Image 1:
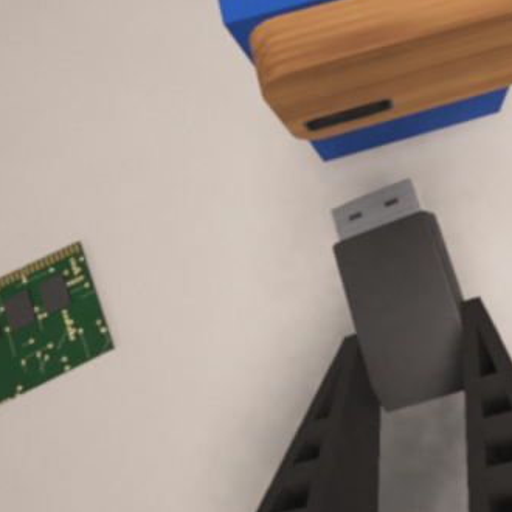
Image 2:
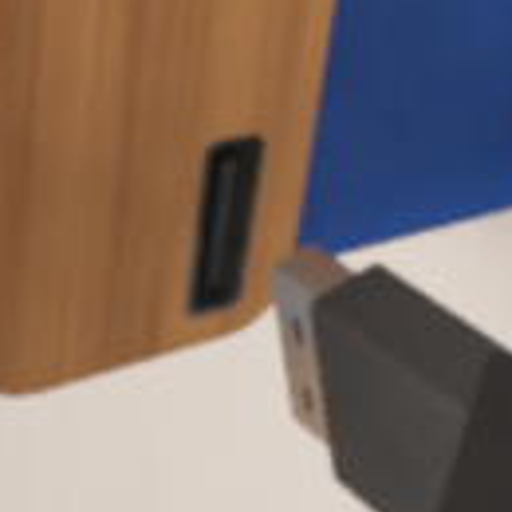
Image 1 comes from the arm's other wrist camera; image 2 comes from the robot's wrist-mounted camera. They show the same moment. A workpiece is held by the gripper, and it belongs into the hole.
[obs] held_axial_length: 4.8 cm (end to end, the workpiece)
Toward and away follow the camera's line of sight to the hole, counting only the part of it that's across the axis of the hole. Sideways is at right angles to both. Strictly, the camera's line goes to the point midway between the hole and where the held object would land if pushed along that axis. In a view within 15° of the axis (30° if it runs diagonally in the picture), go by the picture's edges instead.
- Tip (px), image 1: [372, 194]
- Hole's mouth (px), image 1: [349, 115]
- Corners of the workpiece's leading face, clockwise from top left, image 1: [328, 209], [409, 177], [417, 180], [339, 211]
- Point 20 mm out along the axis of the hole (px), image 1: [368, 184]
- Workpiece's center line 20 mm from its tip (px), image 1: [397, 274]
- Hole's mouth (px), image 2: [224, 227]
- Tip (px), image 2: [302, 333]
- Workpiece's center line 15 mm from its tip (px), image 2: [394, 402]
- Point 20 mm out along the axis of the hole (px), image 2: [323, 305]
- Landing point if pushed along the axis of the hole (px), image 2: [179, 232]
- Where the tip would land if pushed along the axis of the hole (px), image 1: [348, 106]
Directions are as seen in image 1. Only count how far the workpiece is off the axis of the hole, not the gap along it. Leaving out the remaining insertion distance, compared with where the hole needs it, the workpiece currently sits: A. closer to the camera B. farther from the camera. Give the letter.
A
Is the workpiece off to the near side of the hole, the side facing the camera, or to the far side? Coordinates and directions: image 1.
near
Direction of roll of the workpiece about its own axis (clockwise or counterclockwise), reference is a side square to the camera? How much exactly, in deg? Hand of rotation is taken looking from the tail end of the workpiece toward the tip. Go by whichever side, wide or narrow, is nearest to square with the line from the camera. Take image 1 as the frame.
Counterclockwise, 18.8 deg
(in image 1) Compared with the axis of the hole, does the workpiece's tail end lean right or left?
Right
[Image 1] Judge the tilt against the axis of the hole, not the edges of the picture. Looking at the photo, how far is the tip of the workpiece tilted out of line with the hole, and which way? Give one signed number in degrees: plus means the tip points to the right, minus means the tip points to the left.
-1.5°
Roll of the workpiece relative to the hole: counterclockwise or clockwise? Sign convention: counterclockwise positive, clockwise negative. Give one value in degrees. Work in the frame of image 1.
16.8
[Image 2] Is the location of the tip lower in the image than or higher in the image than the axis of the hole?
Lower
